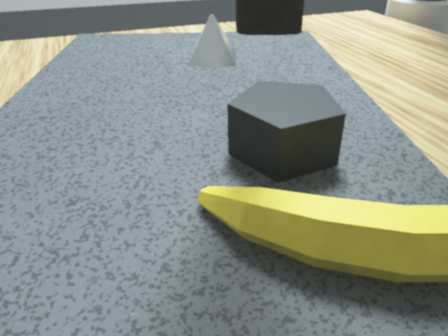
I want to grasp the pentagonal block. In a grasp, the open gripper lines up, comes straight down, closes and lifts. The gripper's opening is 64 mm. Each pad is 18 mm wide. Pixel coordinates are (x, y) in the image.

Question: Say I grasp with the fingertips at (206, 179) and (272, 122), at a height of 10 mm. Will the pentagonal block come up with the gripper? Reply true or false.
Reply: false
